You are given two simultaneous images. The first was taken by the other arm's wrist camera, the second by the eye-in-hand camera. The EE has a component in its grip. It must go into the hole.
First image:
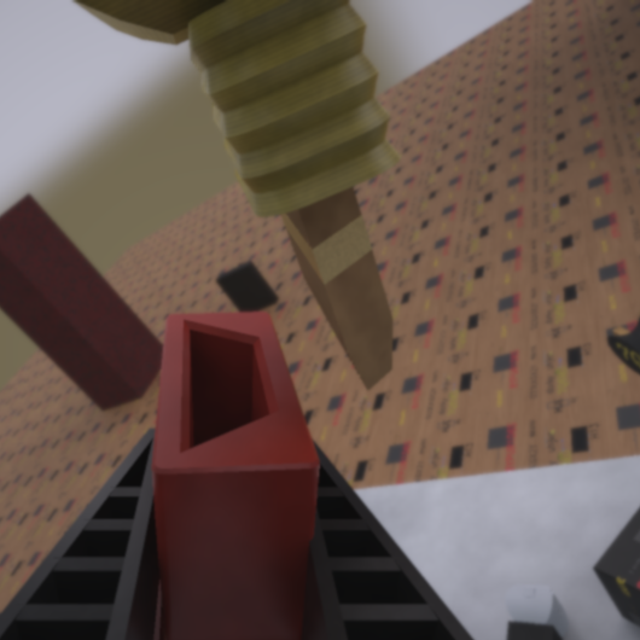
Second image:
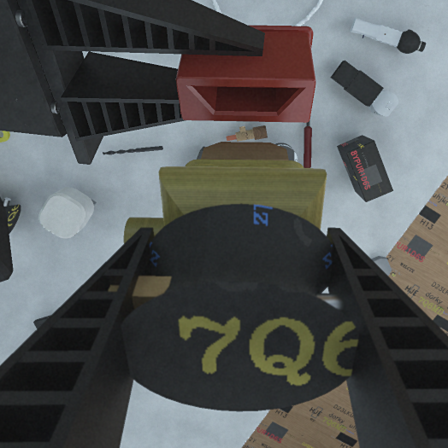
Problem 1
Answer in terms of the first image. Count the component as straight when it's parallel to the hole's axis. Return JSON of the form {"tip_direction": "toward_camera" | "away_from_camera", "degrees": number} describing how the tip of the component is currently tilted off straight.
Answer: {"tip_direction": "away_from_camera", "degrees": 4}

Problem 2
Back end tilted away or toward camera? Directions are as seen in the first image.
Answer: toward

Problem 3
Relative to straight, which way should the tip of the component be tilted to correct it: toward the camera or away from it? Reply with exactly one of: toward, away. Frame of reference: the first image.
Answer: toward

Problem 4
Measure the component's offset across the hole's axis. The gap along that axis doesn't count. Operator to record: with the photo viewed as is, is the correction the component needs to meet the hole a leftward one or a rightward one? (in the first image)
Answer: Leftward

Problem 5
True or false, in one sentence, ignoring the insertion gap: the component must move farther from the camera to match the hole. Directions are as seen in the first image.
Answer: False, it must not move farther from the camera.

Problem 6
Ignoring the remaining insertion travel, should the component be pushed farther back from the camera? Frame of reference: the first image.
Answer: No.

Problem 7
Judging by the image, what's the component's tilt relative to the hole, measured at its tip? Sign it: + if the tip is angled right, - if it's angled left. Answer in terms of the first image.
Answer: 22°
